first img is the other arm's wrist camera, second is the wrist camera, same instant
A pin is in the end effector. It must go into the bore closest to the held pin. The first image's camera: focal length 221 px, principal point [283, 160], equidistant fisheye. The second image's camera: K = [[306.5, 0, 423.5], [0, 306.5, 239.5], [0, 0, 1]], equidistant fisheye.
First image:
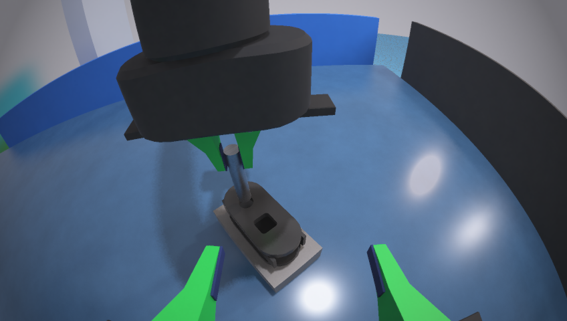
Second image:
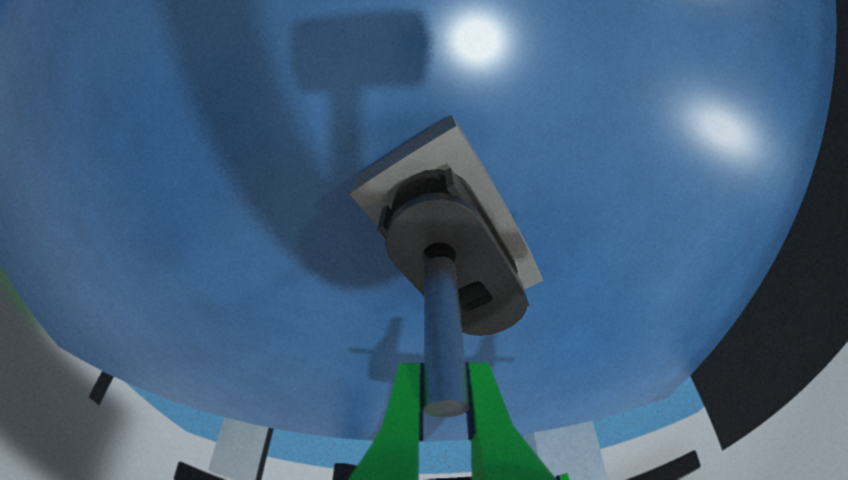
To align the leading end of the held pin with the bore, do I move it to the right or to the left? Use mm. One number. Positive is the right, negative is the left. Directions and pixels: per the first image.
0
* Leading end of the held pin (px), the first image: [244, 196]
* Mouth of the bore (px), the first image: [246, 201]
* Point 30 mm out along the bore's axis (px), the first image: [239, 180]
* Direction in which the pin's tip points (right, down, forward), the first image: [0.03, 0.71, 0.71]
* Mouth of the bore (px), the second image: [439, 256]
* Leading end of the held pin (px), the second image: [439, 268]
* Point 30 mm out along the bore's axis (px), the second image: [442, 313]
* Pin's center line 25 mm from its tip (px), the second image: [442, 320]
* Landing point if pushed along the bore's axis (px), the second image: [439, 256]
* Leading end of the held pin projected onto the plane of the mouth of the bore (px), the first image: [246, 202]

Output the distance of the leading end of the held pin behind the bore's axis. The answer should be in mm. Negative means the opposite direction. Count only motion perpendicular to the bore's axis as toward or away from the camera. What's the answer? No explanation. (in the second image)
0
